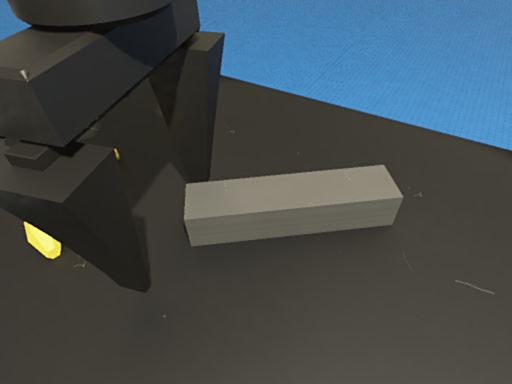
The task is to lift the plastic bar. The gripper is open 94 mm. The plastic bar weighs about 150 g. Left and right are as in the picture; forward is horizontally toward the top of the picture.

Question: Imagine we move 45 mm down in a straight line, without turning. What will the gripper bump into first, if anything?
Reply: The table
